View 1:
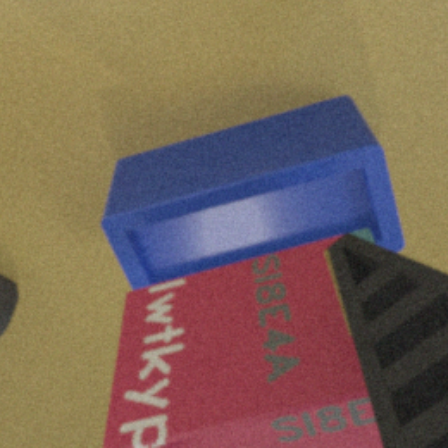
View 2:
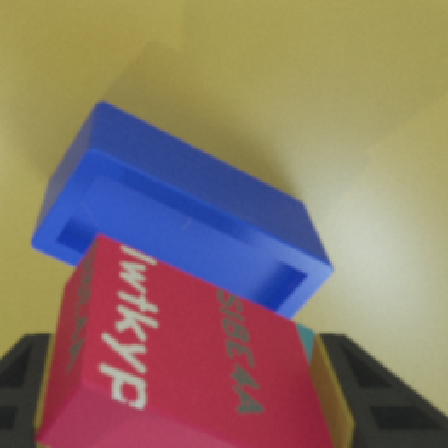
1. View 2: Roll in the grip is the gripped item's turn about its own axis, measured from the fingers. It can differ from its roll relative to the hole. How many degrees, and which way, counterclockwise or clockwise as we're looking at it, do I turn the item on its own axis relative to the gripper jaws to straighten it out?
29 degrees counterclockwise
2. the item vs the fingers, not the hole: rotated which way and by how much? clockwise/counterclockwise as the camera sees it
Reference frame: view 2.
clockwise, 29°
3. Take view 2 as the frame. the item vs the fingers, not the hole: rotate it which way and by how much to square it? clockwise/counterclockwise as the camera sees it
counterclockwise, 29°
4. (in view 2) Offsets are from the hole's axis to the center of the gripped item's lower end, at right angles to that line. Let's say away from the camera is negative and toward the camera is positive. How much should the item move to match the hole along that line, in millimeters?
-2.4 mm
